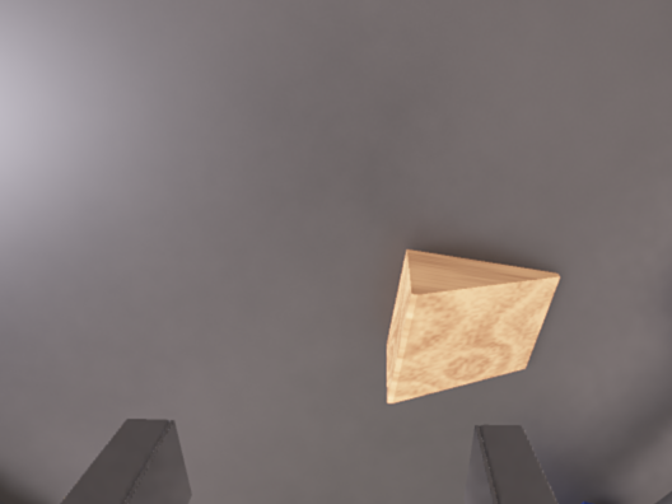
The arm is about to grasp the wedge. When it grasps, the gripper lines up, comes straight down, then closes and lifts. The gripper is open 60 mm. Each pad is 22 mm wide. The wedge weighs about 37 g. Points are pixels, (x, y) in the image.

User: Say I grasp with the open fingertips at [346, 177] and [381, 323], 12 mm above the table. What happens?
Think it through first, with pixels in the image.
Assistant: Way in: a finger hits the wedge at [397, 358].
Answer: A finger hits the wedge on the way in.
